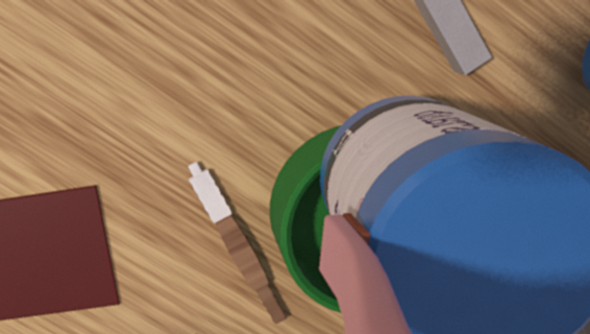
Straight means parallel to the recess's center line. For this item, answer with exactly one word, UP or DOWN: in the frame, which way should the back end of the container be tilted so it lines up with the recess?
DOWN

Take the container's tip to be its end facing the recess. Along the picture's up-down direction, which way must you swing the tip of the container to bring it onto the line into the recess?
Upward

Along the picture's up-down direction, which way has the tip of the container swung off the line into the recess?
Downward

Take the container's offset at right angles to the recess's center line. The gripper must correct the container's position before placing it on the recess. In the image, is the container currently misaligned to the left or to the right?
To the right

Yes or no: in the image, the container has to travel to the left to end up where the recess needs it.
Yes

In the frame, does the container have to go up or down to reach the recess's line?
It has to go down in the frame.

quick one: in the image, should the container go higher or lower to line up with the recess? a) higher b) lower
b

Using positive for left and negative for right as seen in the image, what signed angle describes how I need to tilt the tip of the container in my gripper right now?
5.6°

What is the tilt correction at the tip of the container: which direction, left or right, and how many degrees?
Left, 5.6°

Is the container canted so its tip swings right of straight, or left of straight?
Right
